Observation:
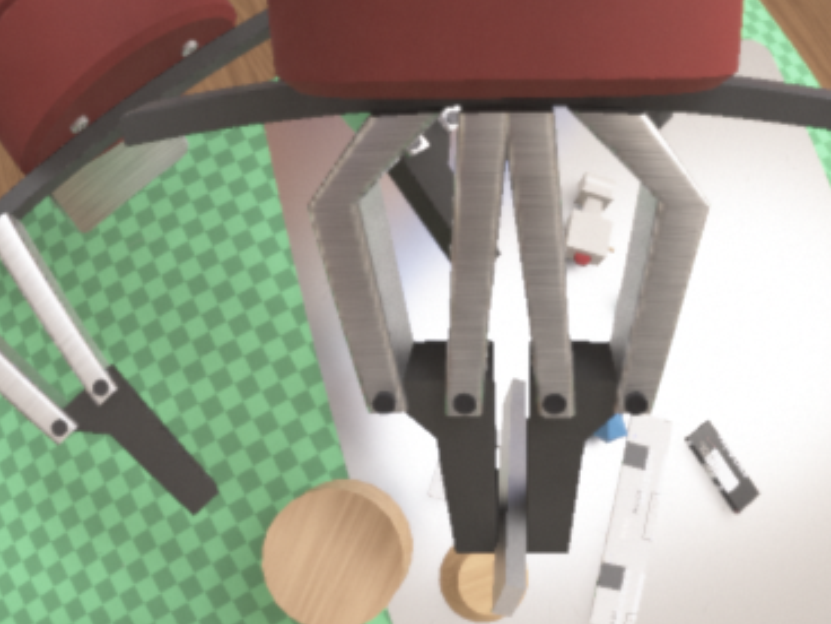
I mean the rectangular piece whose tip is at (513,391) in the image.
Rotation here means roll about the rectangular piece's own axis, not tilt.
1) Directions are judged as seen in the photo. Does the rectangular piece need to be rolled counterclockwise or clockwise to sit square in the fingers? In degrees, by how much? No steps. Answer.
18.2 deg counterclockwise

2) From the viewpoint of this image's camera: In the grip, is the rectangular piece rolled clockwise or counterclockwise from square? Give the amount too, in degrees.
18.2 deg clockwise

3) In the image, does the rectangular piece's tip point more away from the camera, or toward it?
Away

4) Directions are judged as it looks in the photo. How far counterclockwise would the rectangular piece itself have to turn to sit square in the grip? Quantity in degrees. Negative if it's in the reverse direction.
+18.2
